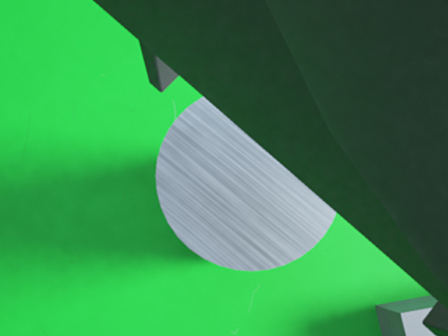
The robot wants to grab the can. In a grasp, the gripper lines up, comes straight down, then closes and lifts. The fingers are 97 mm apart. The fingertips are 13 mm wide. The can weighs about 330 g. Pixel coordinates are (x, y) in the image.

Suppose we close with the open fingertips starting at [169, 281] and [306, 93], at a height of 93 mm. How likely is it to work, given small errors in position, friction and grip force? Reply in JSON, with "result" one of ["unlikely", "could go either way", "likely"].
{"result": "likely"}
